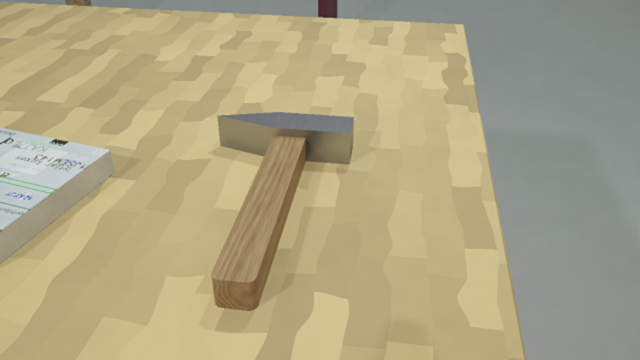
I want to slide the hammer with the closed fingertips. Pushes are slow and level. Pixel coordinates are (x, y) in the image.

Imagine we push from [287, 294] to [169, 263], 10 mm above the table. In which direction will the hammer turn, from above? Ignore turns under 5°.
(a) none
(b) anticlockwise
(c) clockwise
c
